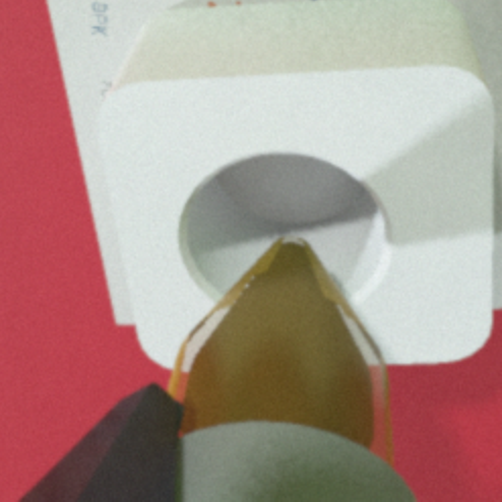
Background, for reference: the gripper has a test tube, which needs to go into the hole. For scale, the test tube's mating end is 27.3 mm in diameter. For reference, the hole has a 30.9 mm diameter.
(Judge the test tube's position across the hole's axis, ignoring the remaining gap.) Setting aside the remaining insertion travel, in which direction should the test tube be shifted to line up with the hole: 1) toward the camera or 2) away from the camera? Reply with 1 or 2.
1

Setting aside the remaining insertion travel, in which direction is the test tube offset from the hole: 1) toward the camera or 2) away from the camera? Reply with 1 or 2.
2

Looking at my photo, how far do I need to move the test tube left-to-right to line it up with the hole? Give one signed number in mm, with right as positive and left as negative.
-1.1 mm
